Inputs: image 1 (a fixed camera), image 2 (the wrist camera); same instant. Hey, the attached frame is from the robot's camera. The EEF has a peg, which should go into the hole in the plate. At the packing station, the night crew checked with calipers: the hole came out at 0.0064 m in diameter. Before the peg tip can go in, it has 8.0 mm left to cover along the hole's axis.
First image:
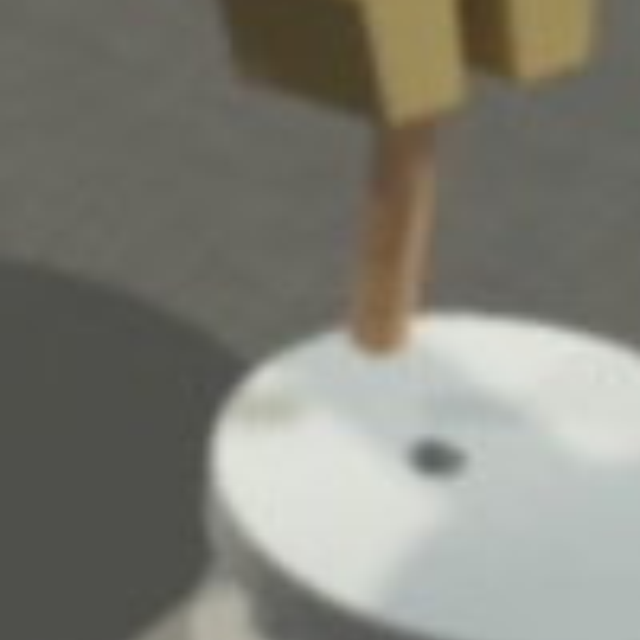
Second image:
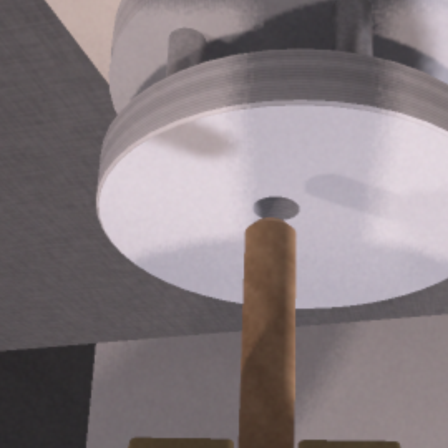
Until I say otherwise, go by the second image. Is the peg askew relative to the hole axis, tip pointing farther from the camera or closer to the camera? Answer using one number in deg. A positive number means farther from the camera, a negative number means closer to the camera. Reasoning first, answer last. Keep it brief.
Tip at (270, 226)
20 mm back along its center line: (267, 385)
If it were straight, that would be at (267, 385)
The difference has a component of 0.0 px farther from the camera
At about 2.71 px/mm, that's 0.0 / 2.71 = 0.0 mm
Its rear end leans asin(0.0 / 20) = 0° that way
=> 0
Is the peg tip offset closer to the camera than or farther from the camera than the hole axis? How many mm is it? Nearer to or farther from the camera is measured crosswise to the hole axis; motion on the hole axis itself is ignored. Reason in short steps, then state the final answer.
The second image: tip at (270, 226), hole at (276, 209)
The first image: tip at (376, 345), hole at (434, 458)
Let g be the gap along the axis, d the offset away from the second image's camera, and s the offset to the right in the second image
s ≈ -0.6 mm
In the second image it looks 2.0 mm out along the axis: 0.86 g + 0.5 d = 2.0
In the first image it looks 10.2 mm out along the axis: 0.82 g - 0.41 d + 0.4 s = 10.2
Solving: g = 7.9 mm, d = -9.6 mm
=> Closer, 9.6 mm
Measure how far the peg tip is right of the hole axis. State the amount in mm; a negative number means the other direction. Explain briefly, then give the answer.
Tip at (270, 226), hole at (276, 209)
Gap along the axis ≈ 8.0 mm
Pushed straight in, it lands at (272, 168)
Its miss has a component of 4.9 px left
Scale that way ≈ 7.79 px/mm
Offset = 4.9 / 7.79 = 0.6 mm
=> -0.6
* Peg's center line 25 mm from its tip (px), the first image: (405, 133)
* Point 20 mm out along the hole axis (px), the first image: (458, 290)
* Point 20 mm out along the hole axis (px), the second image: (273, 348)
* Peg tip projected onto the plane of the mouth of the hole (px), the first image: (367, 410)
